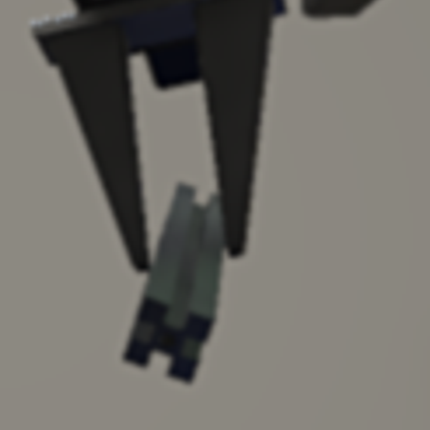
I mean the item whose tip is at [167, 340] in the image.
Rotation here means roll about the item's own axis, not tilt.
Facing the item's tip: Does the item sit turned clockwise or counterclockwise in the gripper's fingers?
Clockwise
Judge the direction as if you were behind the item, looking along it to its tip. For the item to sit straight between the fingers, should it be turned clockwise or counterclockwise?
Clockwise
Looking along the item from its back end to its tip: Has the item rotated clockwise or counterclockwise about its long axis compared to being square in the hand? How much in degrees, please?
Counterclockwise, 30°
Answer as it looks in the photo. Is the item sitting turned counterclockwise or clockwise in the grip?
Clockwise
